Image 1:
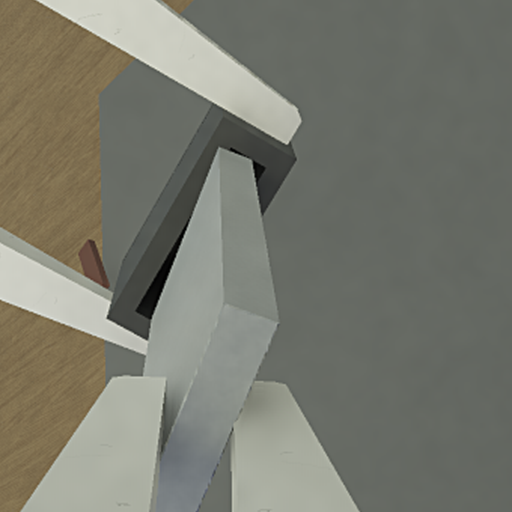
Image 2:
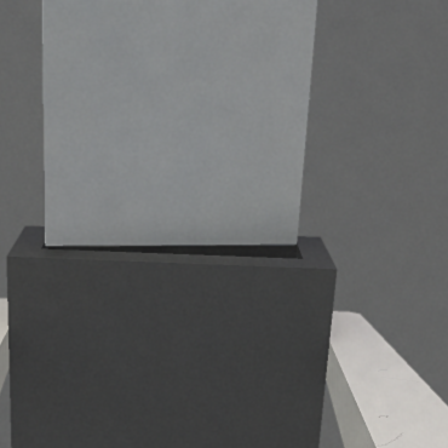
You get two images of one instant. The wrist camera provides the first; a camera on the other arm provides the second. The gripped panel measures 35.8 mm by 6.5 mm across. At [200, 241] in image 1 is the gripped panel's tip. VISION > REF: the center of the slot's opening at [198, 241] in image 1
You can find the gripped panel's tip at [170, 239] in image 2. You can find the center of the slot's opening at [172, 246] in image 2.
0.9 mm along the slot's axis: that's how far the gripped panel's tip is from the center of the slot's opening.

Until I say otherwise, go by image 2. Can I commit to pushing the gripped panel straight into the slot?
Not yet. Twist the gripped panel 9 degrees clockwise, as seen from its rear end. Then guide it straight in.
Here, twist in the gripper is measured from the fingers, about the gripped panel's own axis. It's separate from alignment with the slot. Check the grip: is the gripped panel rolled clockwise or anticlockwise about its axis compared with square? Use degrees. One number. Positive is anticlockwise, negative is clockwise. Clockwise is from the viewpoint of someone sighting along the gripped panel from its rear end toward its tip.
-19
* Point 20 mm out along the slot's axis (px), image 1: [197, 271]
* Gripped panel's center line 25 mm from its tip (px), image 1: [198, 280]
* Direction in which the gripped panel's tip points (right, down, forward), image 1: [0.02, -0.35, 0.94]
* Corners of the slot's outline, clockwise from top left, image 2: [48, 233], [297, 243], [303, 259], [41, 248]
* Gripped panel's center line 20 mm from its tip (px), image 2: [175, 99]
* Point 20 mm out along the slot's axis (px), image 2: [177, 106]
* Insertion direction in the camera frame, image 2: [-0.04, 0.94, 0.33]
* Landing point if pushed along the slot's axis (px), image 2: [170, 245]
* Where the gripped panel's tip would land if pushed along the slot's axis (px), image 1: [200, 239]
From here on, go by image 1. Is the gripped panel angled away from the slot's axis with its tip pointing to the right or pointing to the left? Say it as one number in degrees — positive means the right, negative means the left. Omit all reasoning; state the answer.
0
